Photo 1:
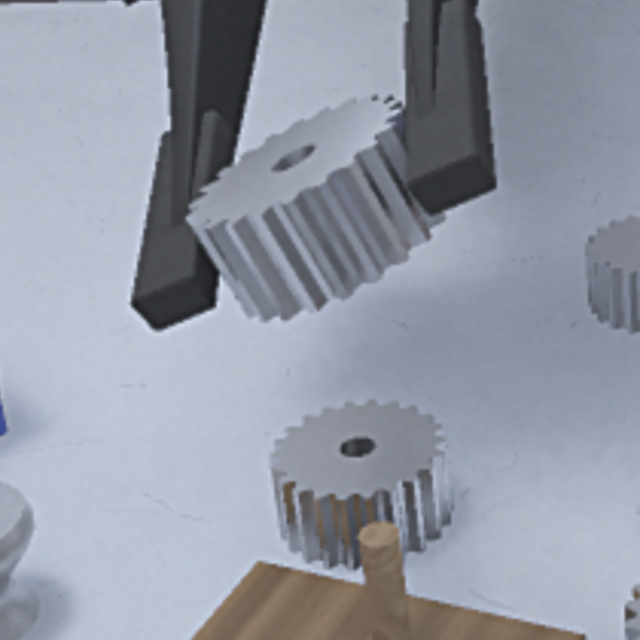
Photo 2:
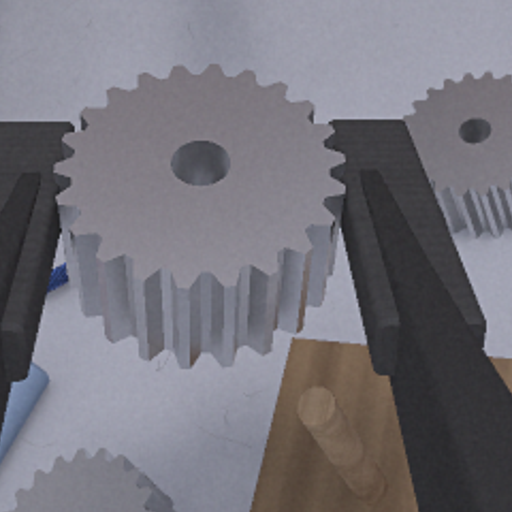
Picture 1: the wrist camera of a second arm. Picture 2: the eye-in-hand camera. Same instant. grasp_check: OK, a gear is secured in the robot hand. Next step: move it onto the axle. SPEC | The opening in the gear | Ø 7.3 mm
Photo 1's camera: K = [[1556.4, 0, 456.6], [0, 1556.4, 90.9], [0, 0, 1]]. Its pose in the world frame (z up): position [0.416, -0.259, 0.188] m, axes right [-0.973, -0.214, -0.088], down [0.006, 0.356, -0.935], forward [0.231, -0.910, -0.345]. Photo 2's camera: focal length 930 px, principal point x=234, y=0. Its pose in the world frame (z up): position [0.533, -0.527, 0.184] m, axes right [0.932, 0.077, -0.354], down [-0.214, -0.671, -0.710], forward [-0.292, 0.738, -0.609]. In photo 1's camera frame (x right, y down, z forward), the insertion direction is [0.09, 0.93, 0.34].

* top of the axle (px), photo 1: x=378, y=534
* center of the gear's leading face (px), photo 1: x=346, y=249
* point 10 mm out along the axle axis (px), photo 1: x=372, y=481
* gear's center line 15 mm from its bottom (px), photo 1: x=297, y=165
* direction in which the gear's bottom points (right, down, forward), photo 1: [0.45, 0.84, 0.29]
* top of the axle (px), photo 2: x=316, y=405
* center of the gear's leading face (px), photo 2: x=201, y=244
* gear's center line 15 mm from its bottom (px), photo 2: x=200, y=169
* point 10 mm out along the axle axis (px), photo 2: x=297, y=378
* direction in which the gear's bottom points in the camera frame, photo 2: [-0.02, 0.78, 0.63]
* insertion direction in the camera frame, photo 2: [0.35, 0.71, 0.61]
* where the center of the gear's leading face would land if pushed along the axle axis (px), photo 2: x=314, y=411
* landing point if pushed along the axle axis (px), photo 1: x=381, y=531
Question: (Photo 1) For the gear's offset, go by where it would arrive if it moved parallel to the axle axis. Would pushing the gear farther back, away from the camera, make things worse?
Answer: Yes
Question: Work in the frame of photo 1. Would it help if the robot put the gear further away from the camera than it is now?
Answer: No
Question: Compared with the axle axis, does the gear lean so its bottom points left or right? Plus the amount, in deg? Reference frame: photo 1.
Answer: right, 22 degrees
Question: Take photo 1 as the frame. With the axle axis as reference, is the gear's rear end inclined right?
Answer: no
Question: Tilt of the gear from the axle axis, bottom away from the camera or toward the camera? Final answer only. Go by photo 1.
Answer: toward
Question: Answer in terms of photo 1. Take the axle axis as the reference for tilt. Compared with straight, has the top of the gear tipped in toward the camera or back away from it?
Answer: It has tipped 4 degrees back away from the camera.
